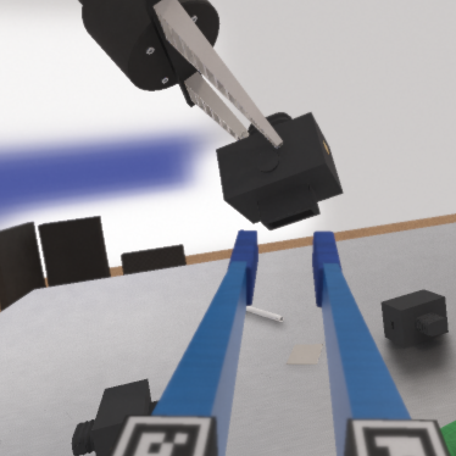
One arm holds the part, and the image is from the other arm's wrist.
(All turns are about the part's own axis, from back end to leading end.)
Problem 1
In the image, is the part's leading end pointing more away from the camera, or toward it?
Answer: Toward
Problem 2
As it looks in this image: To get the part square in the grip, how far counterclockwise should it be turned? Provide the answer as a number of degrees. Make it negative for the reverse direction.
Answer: -19
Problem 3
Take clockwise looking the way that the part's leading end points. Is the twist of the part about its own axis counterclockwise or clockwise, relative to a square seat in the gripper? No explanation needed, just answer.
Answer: Clockwise
